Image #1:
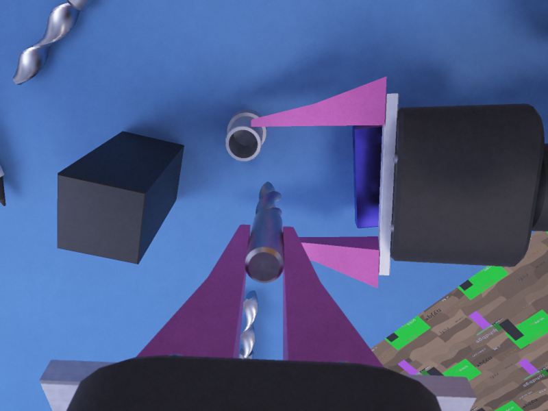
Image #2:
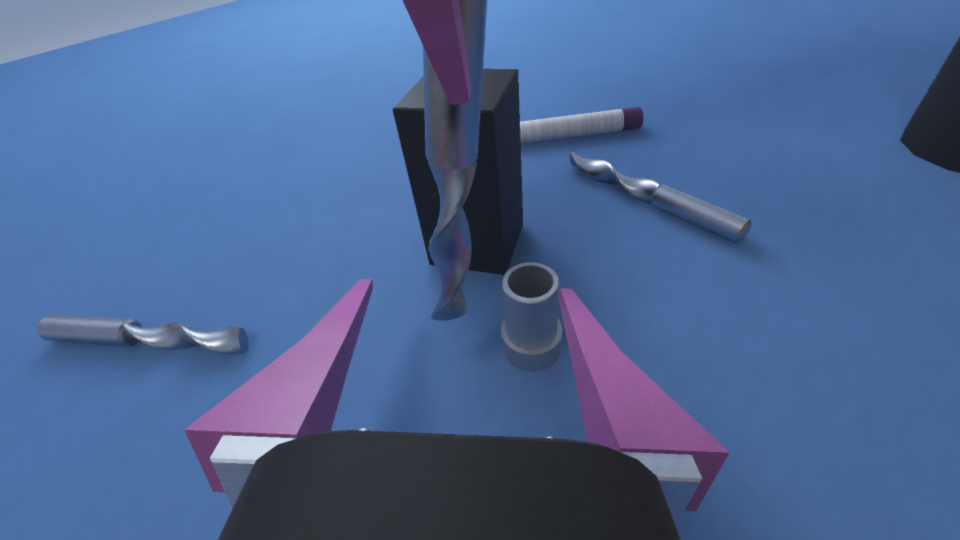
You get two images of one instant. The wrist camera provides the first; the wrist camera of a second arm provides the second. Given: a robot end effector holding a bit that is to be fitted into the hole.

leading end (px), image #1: [270, 191]
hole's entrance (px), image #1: [243, 144]
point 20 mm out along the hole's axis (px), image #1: [240, 154]
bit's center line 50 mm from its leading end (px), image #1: [268, 216]
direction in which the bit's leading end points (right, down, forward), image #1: [0.02, -0.27, 0.96]
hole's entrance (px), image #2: [530, 281]
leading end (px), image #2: [448, 313]
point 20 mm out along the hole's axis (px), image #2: [529, 238]
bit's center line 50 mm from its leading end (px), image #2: [451, 188]
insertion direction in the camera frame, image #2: [0.11, 0.72, 0.69]
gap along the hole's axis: 1.1 mm
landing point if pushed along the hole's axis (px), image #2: [449, 315]
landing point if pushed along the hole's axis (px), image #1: [270, 190]
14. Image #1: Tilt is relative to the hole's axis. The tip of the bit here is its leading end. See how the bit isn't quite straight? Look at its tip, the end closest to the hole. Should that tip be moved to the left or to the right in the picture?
Left
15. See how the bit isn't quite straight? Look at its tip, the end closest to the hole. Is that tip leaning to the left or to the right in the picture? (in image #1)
Right
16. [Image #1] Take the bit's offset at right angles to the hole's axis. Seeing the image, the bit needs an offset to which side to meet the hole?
The left
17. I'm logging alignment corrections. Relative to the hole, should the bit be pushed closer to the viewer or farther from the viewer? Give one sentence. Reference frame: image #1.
It should be pushed closer to the viewer.
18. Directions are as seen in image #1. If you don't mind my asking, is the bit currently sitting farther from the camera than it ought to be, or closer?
farther
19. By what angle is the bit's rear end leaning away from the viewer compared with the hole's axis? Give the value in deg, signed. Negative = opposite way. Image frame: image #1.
-8.7
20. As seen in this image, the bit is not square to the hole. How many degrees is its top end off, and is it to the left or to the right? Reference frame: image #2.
8.8 degrees, to the right
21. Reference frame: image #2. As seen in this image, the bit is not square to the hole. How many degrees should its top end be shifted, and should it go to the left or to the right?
8.8 degrees, to the left
